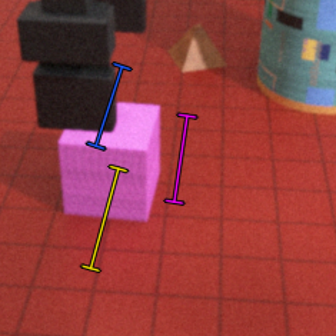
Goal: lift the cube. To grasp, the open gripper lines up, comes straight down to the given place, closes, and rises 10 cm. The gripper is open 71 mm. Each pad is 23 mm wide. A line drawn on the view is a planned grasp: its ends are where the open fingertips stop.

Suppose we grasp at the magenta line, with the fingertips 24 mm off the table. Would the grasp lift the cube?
No.
